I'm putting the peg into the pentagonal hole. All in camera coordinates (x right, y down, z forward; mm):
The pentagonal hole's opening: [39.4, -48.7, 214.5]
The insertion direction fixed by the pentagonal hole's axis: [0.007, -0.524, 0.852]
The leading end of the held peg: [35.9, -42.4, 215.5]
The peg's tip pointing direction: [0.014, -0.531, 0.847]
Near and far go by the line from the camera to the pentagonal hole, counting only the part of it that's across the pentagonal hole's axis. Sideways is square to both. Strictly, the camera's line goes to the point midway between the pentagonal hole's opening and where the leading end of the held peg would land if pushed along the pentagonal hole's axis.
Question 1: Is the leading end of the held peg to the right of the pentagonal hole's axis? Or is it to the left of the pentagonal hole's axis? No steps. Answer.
left

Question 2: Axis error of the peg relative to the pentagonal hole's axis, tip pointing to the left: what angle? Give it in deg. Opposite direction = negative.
-1

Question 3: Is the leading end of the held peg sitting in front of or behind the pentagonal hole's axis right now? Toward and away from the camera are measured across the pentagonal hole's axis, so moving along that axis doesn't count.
behind
